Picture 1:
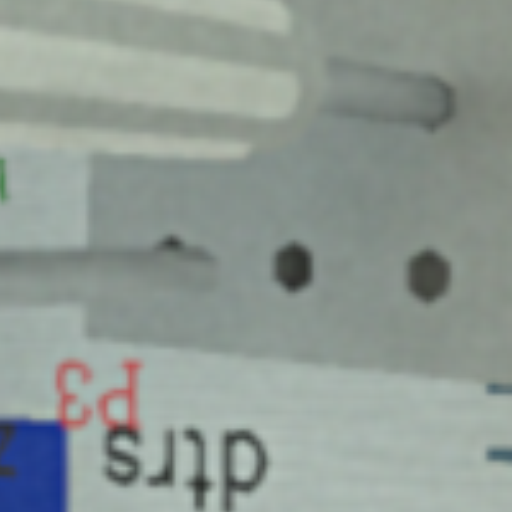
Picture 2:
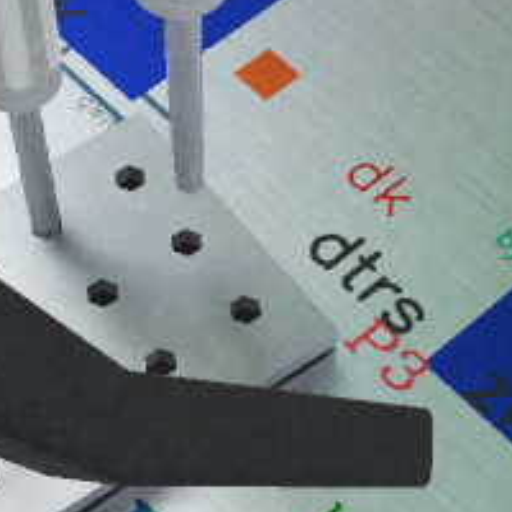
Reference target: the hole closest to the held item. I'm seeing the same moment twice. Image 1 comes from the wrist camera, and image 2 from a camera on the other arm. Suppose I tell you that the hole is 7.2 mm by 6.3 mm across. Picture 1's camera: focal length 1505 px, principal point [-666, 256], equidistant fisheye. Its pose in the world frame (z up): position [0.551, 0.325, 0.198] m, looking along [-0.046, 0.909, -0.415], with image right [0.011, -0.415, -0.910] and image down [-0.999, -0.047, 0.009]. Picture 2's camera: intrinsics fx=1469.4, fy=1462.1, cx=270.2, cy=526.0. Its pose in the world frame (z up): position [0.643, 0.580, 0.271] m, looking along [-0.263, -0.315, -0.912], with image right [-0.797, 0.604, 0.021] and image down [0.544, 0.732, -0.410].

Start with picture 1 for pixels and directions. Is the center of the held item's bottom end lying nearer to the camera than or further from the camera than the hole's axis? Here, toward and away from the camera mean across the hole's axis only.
further
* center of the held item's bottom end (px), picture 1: [201, 272]
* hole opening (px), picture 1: [293, 267]
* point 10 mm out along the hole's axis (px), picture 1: [257, 268]
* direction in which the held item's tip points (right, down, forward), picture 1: [0.91, -0.01, 0.41]
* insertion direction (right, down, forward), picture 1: [0.91, -0.01, 0.41]
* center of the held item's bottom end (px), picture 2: [189, 183]
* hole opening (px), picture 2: [186, 242]
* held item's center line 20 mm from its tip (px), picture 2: [186, 116]
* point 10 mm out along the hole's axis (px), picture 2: [185, 214]
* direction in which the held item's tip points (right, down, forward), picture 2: [-0.02, 0.41, 0.91]
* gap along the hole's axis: 21.6 mm
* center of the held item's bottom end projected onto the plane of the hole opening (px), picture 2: [192, 246]
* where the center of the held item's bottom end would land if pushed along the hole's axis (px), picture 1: [283, 269]
